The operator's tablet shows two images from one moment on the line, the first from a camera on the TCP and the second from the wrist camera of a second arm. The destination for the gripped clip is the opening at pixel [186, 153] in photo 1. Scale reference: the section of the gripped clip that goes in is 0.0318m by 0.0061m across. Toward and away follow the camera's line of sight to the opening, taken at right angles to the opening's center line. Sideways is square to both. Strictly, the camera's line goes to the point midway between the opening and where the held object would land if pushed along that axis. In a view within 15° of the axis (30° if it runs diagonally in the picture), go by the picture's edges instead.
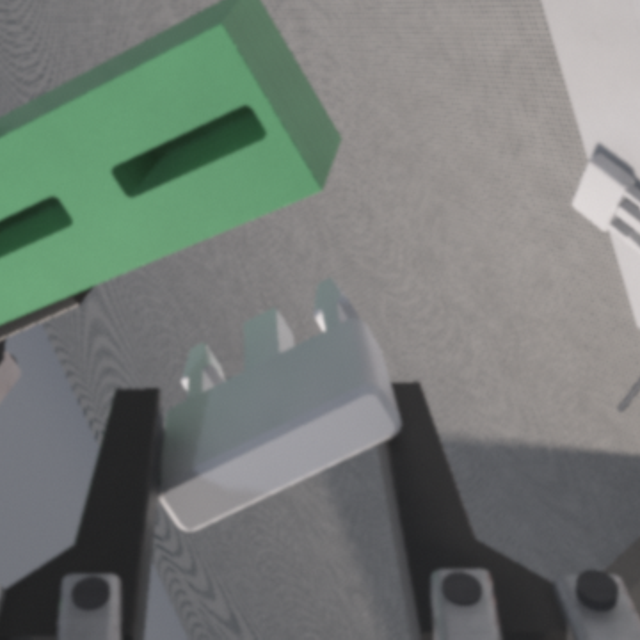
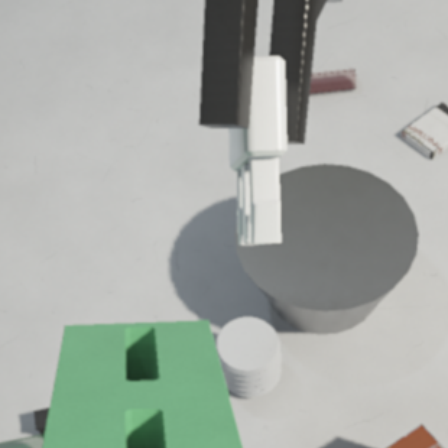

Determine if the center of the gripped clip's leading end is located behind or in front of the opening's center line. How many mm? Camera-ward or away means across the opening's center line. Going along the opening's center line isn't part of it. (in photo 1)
behind, 10 mm
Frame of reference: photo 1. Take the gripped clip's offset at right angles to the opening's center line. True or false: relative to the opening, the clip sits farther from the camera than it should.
True
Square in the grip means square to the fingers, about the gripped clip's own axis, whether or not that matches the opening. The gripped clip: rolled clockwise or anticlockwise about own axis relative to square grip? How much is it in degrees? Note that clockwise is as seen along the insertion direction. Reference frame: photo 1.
anticlockwise, 27 deg
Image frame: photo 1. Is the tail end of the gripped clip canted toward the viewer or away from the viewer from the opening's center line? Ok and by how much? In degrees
toward, 13 deg
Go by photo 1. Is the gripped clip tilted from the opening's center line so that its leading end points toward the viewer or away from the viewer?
away
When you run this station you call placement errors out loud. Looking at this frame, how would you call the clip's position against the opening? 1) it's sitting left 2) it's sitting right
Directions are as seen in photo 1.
2
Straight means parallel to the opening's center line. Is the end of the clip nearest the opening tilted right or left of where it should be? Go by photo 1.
left
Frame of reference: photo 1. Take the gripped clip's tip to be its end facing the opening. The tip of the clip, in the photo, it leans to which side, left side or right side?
left
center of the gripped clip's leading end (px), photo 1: x=268, y=327
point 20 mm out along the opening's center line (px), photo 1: x=154, y=202
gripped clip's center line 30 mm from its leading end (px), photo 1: x=274, y=423
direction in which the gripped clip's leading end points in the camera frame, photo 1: [0.03, -0.28, 0.96]
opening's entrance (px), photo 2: x=140, y=352
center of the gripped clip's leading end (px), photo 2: x=258, y=243
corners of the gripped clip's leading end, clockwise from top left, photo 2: x=238, y=245, x=252, y=243, x=281, y=242, x=263, y=244
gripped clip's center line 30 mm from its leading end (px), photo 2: x=254, y=115
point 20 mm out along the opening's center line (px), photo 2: x=137, y=271
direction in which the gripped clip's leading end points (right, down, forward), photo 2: [0.03, 1.00, 0.01]
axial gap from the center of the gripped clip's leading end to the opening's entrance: 23 mm
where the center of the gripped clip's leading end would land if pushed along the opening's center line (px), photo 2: x=257, y=336
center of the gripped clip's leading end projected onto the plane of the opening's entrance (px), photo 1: x=293, y=258
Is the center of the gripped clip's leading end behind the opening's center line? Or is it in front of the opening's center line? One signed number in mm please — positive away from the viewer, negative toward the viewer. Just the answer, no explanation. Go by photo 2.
10
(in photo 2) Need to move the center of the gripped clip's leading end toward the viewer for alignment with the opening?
yes
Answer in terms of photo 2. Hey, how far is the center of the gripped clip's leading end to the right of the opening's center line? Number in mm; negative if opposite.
28
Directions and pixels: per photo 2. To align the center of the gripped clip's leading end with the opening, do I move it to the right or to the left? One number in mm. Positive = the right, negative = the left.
-28
